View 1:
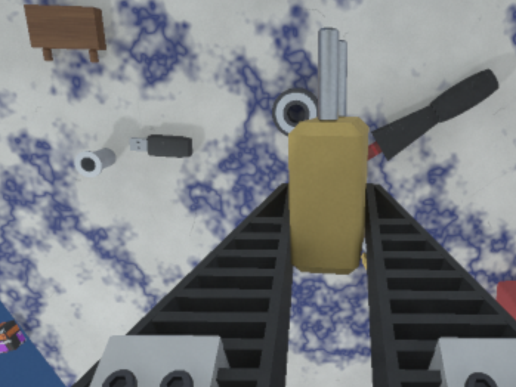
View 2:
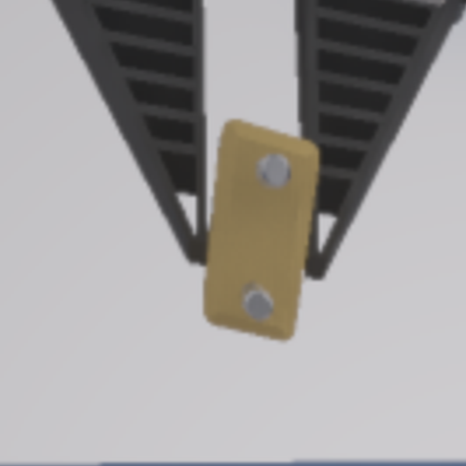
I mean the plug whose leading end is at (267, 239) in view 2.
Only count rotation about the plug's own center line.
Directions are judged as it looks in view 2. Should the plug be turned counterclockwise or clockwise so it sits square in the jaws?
counterclockwise
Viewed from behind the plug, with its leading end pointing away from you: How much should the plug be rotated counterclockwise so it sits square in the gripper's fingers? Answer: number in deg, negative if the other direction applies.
-7.0
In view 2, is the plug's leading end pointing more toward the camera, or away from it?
toward
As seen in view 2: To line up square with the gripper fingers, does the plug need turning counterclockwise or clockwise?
counterclockwise
